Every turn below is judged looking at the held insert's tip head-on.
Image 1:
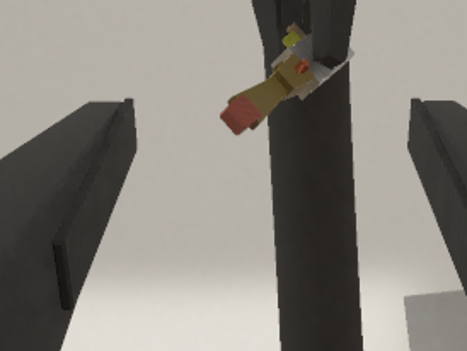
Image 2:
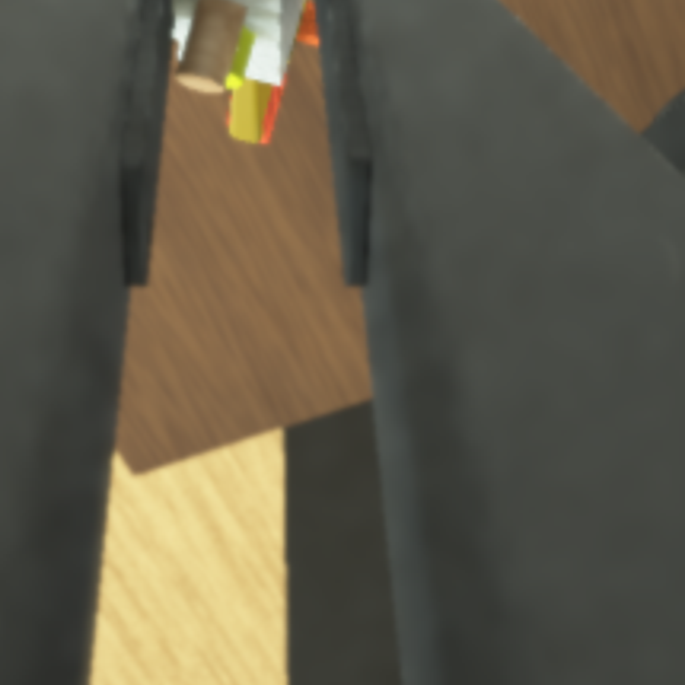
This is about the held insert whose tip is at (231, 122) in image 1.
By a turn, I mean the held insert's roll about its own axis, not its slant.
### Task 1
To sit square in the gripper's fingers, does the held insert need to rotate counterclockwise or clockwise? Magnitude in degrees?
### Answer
15° clockwise

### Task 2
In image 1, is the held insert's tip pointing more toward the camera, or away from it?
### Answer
Toward
